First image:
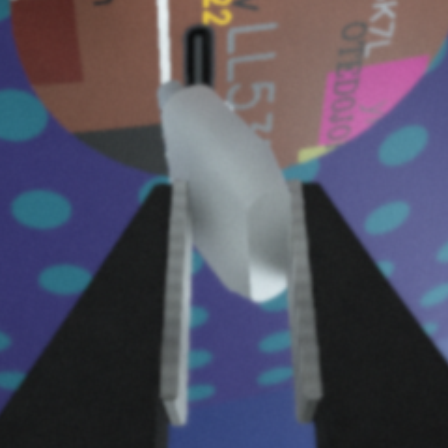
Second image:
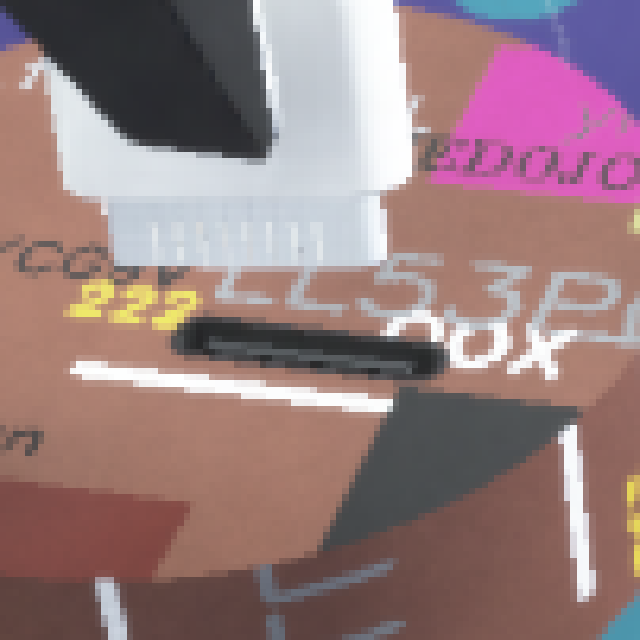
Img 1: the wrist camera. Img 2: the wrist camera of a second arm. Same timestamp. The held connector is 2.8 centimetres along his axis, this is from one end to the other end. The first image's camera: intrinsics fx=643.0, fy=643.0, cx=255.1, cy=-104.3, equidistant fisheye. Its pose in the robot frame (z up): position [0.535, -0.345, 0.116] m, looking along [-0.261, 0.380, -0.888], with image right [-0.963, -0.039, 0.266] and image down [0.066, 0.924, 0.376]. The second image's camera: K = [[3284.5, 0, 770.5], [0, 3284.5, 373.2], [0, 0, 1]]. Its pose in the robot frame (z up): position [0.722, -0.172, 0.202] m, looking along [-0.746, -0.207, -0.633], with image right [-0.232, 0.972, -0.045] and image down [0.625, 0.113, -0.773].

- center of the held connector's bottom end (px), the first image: [175, 138]
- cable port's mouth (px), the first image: [199, 80]
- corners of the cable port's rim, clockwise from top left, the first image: [186, 28], [211, 26], [211, 125], [188, 128]
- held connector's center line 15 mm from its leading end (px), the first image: [220, 192]
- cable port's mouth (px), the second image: [308, 349]
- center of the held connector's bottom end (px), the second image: [249, 260]
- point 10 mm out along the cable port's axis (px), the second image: [292, 257]
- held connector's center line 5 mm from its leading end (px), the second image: [241, 202]
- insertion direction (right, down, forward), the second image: [0.05, 0.77, 0.63]
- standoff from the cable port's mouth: 14.9 mm
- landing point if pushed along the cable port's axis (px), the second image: [275, 399]
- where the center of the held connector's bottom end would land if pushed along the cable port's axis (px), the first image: [161, 82]

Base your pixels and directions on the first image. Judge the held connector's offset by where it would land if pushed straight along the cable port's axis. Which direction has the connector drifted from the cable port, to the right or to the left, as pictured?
It has drifted to the left.

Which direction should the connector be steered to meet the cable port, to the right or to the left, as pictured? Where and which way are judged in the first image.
It should be steered to the right.

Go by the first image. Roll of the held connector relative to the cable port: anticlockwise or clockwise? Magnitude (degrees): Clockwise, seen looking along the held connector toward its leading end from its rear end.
2 degrees anticlockwise

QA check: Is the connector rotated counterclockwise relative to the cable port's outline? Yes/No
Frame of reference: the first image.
Yes

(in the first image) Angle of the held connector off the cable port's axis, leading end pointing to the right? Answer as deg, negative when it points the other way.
-17

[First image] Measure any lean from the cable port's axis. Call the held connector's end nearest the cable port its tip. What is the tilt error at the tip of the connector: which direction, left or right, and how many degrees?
Left, 17°

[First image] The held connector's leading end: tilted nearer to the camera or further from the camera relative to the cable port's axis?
further

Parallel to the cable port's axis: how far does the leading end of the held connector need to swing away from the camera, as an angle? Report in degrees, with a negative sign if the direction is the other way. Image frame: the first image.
-3

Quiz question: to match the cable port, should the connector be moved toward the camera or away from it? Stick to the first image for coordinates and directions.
Away from it

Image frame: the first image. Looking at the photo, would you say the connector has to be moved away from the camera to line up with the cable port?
Yes
